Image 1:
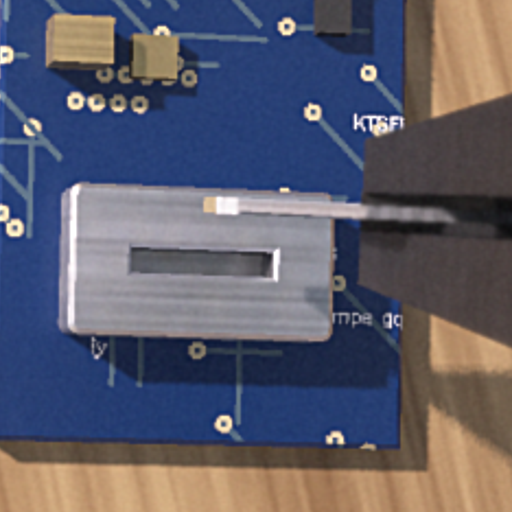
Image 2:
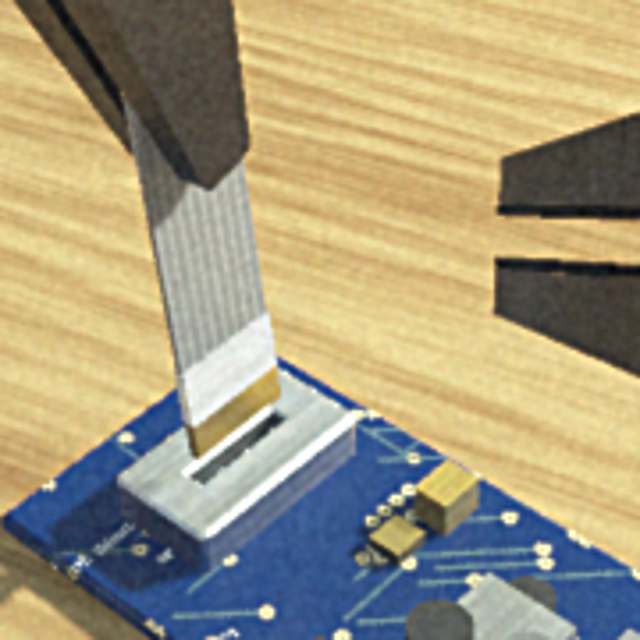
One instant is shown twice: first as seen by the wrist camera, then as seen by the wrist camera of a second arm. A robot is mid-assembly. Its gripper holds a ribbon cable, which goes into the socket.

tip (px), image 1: (272, 207)
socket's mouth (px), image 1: (203, 262)
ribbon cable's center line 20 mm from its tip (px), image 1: (352, 211)
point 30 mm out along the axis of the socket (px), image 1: (308, 236)
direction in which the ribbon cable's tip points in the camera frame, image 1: [-0.17, -0.02, 0.99]
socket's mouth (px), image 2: (237, 444)
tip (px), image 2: (236, 426)
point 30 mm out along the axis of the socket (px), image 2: (218, 195)
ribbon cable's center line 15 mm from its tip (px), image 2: (214, 295)
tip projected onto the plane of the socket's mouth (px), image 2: (241, 484)
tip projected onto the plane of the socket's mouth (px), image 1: (247, 215)
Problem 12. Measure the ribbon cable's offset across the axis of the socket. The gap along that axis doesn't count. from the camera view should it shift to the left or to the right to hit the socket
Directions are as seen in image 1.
to the left
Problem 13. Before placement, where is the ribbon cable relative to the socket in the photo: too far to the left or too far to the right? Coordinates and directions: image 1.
It's too far to the right.
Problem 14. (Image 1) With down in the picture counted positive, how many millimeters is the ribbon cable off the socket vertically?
-3.7 mm
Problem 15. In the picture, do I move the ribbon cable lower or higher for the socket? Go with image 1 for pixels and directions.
Move it lower in the picture.
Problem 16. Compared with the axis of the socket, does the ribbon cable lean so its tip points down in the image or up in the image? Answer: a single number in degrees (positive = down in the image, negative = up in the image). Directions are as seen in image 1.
-5
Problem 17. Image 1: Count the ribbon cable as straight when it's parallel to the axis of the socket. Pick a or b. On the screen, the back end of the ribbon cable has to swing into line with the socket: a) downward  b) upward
b
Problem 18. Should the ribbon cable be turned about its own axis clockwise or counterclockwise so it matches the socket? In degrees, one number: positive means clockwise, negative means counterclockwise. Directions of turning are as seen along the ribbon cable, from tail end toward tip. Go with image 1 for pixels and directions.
0
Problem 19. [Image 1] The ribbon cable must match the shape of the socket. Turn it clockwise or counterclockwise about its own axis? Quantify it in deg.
0°
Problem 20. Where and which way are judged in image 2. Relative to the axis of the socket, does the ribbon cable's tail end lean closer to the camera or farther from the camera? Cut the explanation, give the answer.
farther
